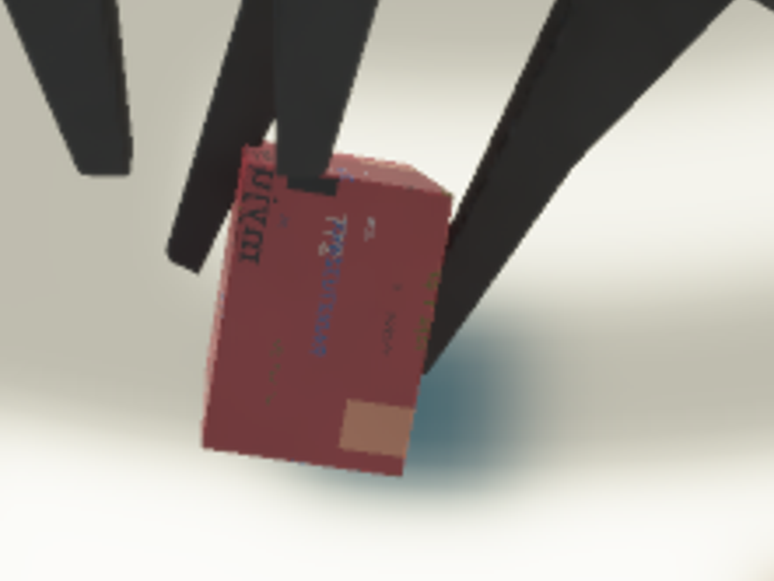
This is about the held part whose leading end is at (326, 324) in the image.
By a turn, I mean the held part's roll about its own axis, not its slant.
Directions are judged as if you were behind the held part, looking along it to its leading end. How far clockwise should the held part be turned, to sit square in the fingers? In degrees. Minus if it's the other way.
-17
